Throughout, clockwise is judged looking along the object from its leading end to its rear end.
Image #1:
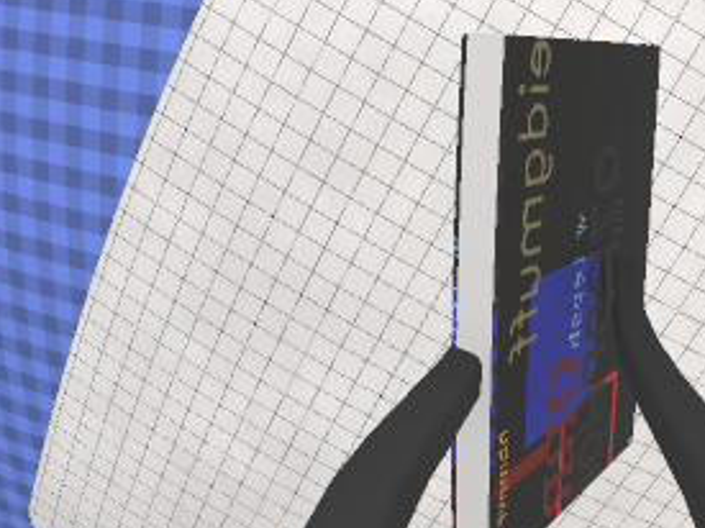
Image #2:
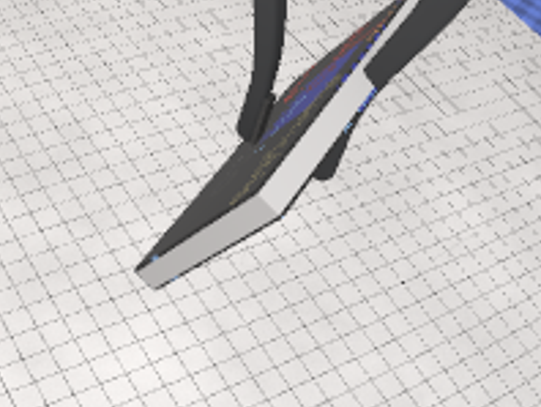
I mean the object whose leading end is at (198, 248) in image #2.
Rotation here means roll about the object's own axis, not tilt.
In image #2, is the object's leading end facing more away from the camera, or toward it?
Toward
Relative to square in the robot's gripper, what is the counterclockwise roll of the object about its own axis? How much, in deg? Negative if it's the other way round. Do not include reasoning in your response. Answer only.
-26
